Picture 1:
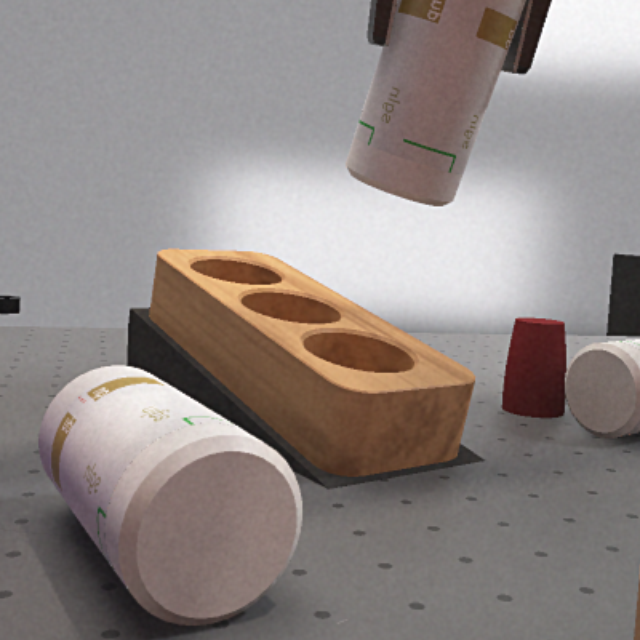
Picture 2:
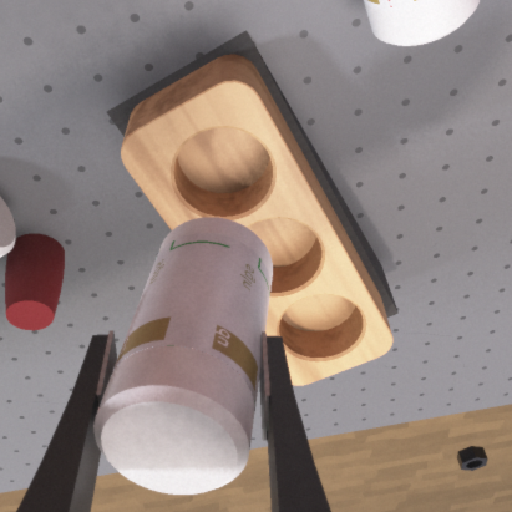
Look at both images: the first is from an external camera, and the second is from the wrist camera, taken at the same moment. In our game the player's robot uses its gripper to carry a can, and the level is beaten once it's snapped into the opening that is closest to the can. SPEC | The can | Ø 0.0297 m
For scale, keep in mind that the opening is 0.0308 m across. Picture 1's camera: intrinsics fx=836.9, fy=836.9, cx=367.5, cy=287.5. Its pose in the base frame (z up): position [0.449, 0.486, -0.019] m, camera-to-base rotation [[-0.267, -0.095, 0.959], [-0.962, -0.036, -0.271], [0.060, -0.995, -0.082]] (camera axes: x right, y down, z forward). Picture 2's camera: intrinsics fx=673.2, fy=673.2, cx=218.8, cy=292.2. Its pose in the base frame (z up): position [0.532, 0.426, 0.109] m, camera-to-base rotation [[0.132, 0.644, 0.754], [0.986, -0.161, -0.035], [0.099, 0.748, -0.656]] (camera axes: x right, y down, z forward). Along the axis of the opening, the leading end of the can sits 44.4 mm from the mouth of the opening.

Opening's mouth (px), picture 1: (359, 349)
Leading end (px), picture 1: (397, 189)
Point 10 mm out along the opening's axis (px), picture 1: (366, 314)
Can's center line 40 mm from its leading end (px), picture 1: (449, 37)
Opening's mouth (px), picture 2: (223, 175)
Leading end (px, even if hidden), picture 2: (216, 263)
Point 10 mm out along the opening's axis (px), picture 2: (223, 191)
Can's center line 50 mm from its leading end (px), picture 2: (181, 402)
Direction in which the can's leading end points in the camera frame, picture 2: [0.14, -0.59, 0.79]
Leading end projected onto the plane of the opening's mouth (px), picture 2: (218, 180)
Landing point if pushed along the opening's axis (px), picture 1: (364, 347)
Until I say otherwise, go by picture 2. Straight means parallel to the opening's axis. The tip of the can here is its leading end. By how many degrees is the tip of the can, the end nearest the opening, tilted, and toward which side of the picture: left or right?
7° to the right
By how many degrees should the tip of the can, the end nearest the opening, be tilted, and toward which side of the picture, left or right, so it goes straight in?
7° to the left
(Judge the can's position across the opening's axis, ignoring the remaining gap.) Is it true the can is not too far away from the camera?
No
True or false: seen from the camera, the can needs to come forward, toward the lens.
True
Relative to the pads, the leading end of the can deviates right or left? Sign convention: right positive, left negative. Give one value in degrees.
7
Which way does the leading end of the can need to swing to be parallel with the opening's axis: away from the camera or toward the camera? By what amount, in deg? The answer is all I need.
Toward, 1°
